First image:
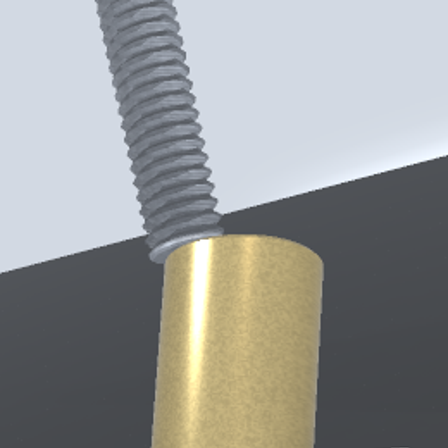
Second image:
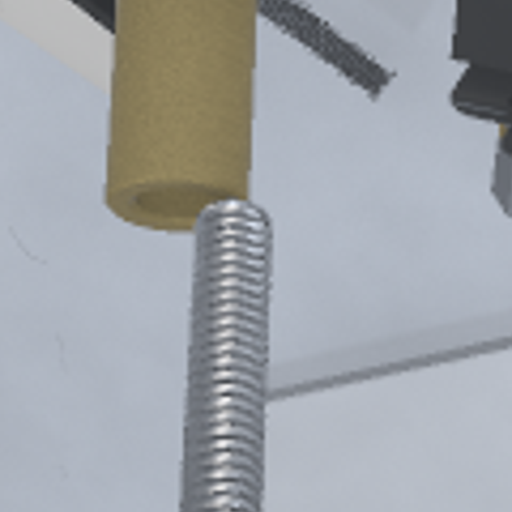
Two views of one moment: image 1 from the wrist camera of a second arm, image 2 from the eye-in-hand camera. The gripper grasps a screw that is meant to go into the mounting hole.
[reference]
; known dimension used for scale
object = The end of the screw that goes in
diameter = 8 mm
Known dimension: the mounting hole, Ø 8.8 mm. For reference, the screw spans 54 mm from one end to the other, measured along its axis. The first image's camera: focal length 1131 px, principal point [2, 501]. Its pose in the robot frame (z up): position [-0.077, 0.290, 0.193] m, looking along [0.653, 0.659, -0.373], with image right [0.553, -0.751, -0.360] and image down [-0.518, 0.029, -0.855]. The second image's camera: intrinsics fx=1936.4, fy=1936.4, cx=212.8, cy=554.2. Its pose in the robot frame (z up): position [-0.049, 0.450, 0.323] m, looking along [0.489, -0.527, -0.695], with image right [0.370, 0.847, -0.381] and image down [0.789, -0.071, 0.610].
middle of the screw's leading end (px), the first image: [188, 252]
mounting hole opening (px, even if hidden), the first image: [243, 263]
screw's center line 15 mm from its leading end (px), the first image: [157, 109]
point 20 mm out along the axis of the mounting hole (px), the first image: [255, 70]
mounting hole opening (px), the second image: [176, 207]
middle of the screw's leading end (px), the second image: [234, 221]
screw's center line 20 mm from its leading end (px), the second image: [226, 386]
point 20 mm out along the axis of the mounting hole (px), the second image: [167, 394]
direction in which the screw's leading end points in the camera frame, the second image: [0.04, -0.87, 0.49]
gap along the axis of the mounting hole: 2.5 mm
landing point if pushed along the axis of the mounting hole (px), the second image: [235, 198]
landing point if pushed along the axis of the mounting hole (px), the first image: [186, 275]
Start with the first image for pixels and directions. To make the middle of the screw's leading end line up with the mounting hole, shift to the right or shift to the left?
right
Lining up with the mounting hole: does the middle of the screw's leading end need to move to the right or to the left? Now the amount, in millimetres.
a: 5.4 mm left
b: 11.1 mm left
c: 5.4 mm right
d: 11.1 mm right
c
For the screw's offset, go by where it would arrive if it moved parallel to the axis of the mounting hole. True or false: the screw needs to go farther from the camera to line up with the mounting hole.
False
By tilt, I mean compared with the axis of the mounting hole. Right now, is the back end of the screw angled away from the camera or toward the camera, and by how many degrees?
Toward the camera, 7.9 degrees
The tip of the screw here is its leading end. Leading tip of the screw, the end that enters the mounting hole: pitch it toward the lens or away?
Toward the lens
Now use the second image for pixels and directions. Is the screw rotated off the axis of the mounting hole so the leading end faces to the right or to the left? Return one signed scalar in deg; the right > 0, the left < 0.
0.4
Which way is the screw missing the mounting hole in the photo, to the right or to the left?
It's missing it to the right.
